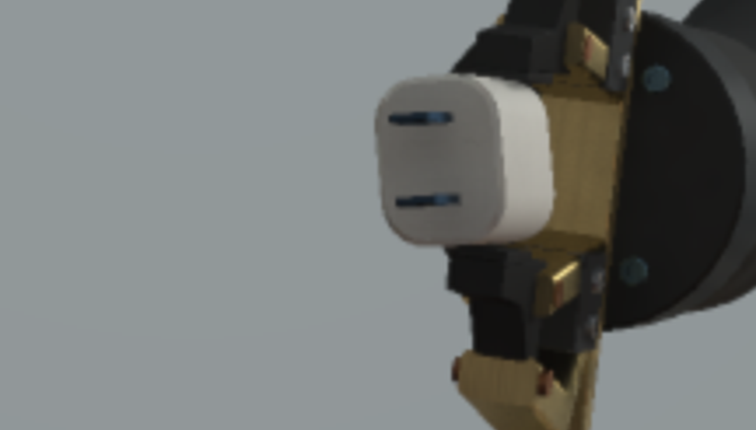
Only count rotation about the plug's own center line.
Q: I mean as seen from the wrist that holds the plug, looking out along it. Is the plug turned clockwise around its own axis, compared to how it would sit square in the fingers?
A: yes
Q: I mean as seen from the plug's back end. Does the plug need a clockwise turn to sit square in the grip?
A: no
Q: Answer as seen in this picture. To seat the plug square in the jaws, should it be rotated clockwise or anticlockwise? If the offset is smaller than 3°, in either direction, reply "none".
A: clockwise
